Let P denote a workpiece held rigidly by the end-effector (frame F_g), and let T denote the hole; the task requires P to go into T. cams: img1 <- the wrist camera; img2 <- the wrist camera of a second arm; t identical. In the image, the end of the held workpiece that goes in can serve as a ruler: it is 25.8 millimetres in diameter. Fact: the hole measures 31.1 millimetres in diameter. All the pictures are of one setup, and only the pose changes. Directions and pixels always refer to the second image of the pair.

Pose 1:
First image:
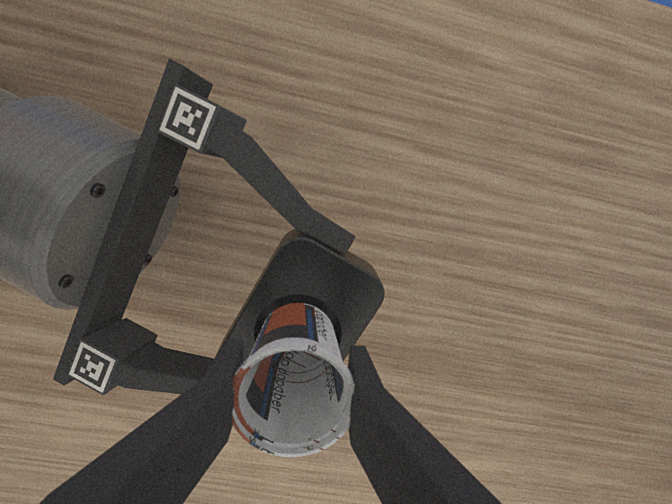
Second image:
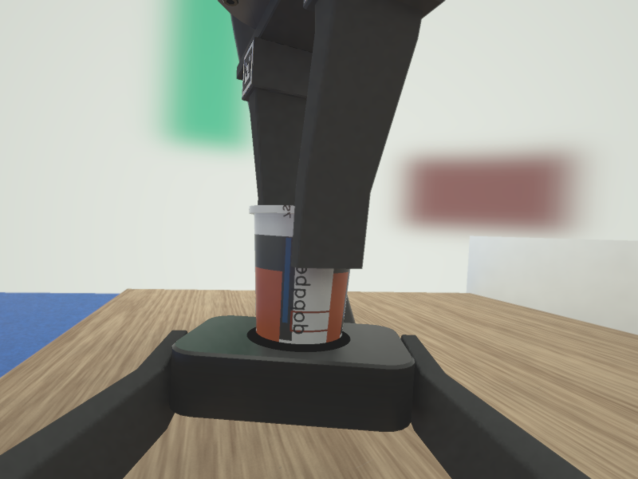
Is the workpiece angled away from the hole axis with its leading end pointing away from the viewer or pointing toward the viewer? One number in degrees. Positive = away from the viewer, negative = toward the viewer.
0.0

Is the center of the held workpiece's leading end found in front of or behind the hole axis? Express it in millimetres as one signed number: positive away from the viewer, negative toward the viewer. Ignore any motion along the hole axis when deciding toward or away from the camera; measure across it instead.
0

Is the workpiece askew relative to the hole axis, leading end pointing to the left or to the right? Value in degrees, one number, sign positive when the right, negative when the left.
0.0
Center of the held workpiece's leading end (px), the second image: [299, 330]
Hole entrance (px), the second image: [299, 335]
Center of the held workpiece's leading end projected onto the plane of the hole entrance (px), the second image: [299, 335]

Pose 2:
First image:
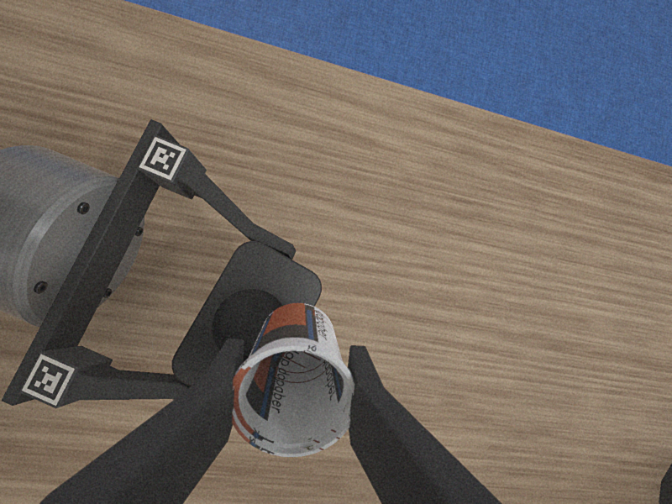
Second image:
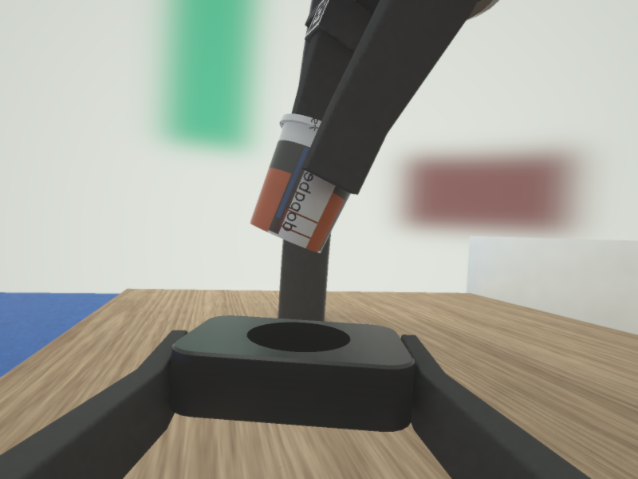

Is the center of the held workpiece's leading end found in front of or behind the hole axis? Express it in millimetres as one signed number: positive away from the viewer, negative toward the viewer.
+15

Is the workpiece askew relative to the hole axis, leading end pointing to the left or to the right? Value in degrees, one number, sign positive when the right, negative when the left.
-20.0
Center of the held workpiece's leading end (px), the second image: [285, 238]
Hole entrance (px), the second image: [299, 335]
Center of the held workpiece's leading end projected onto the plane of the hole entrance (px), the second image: [280, 322]
